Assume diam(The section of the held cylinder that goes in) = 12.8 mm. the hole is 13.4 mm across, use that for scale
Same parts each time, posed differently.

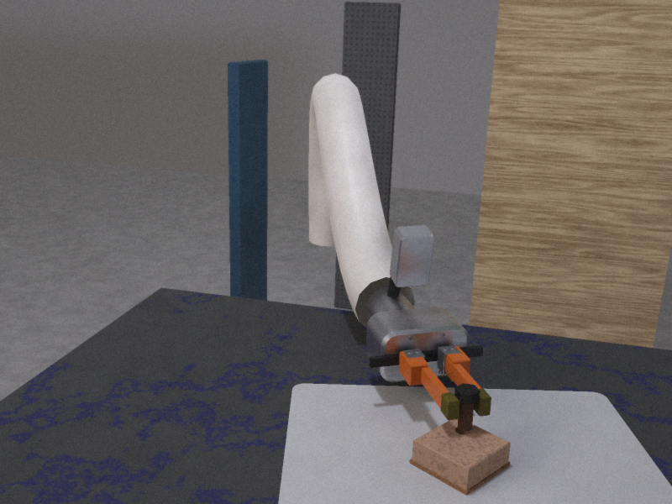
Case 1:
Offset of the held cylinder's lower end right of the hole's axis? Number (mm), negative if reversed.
+1.7
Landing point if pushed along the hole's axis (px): (464, 430)
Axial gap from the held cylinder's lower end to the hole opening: 3.0 mm

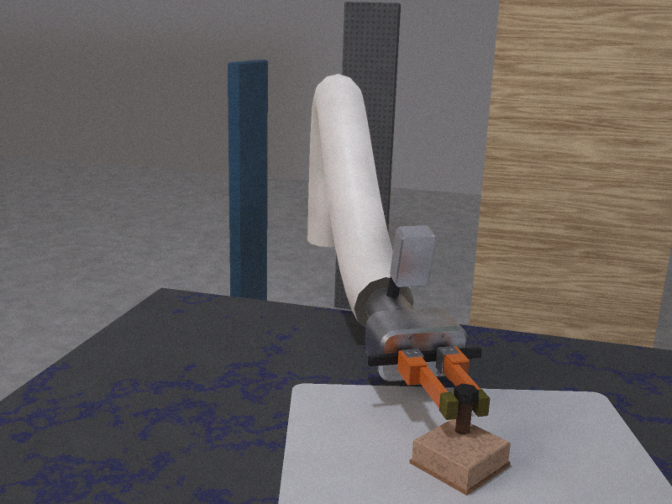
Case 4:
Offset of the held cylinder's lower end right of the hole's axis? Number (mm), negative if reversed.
0.0
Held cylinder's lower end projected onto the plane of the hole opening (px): (462, 430)
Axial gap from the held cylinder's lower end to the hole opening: 3.0 mm
